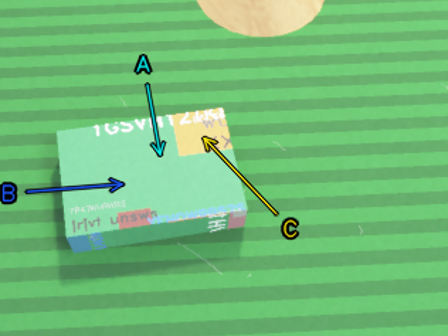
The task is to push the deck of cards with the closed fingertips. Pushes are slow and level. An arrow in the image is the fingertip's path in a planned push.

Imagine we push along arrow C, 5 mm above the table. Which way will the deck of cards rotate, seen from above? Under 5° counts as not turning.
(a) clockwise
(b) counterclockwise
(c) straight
b
